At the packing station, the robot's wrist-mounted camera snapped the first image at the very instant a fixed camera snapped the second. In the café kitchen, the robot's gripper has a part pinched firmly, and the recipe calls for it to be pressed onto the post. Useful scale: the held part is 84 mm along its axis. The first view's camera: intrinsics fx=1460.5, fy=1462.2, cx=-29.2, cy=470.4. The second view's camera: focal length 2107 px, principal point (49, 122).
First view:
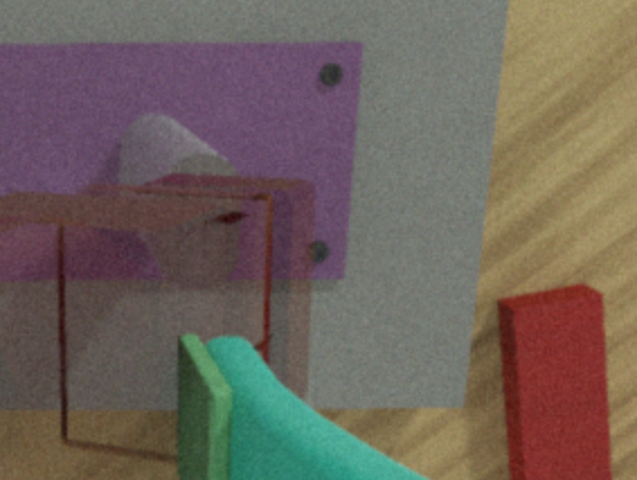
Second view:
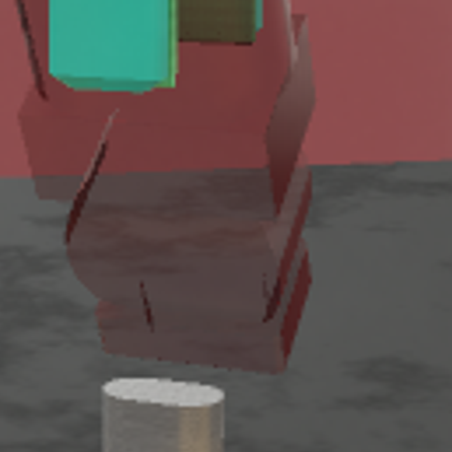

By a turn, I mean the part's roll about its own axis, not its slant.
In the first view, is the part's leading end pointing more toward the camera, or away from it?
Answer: away

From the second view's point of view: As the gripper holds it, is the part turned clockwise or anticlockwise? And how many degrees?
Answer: 0 degrees

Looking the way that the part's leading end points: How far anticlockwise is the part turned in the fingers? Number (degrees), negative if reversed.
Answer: 0
